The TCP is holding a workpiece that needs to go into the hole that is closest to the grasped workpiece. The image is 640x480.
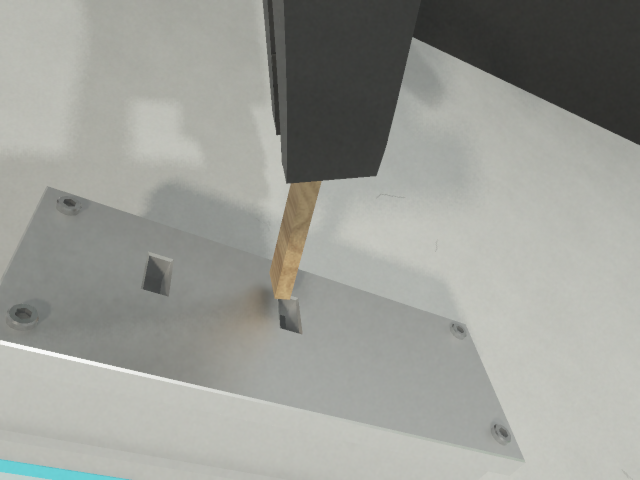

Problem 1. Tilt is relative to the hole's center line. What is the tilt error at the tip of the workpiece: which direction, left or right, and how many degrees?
Right, 15°

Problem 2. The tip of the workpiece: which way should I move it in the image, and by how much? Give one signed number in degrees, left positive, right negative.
15°

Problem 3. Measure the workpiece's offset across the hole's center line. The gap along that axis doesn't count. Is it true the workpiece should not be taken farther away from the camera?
Yes

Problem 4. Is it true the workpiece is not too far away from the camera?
No

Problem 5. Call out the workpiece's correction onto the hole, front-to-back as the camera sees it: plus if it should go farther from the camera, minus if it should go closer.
-2.1 mm

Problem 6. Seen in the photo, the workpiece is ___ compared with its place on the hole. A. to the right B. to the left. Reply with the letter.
B

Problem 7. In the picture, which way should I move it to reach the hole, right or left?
right

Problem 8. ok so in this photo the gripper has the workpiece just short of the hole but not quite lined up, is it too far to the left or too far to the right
too far to the left
